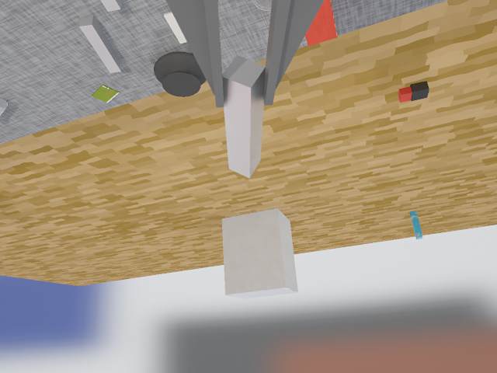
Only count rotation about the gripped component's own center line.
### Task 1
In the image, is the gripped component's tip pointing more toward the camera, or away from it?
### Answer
Away

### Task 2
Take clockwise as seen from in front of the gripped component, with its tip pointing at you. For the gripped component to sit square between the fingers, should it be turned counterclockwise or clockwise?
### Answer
Clockwise

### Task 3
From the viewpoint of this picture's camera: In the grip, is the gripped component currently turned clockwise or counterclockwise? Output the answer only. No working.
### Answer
Clockwise

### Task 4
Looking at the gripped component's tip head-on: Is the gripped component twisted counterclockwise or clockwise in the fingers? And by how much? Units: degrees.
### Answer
Counterclockwise, 32 deg
